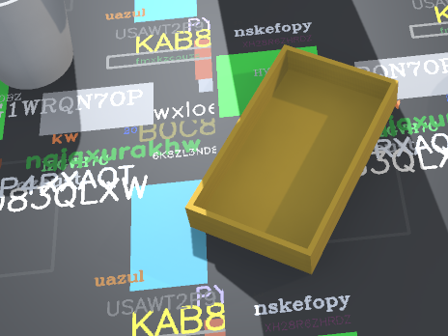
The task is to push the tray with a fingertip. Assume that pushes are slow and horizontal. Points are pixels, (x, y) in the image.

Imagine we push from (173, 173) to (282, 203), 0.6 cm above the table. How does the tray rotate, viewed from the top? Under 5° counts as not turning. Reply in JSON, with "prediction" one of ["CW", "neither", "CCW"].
{"prediction": "CCW"}

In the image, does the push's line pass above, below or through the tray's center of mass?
Below it

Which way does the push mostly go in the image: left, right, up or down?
right
